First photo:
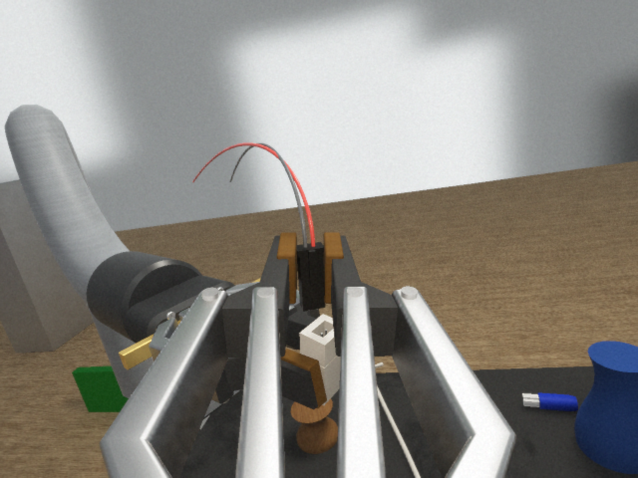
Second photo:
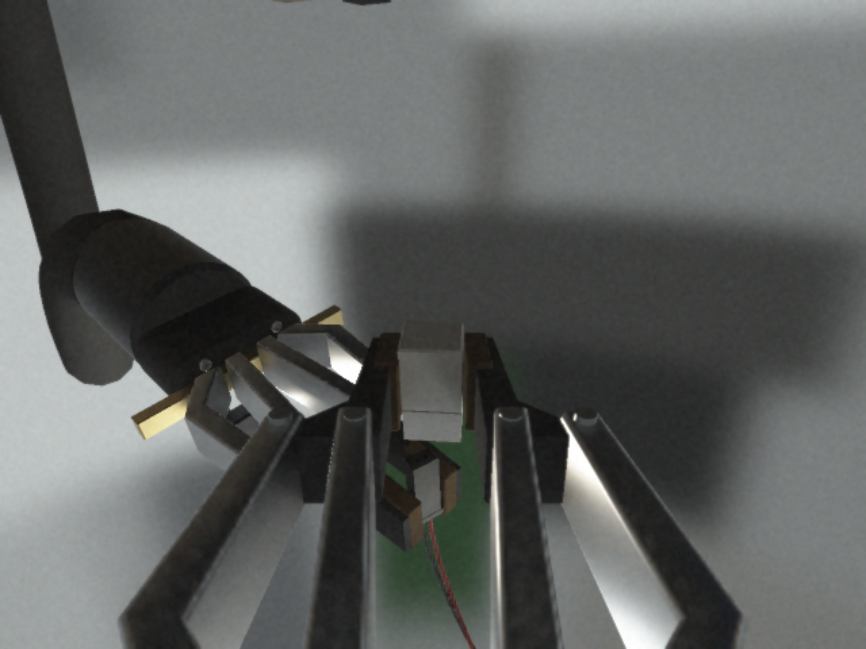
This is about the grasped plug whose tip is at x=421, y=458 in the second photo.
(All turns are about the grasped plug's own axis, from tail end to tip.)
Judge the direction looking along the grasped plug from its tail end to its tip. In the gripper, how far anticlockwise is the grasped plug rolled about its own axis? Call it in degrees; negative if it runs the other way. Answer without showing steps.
15

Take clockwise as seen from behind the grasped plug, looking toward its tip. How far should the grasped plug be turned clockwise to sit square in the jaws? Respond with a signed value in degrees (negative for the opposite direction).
15

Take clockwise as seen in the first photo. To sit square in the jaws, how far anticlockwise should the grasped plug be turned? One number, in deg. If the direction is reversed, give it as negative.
-15
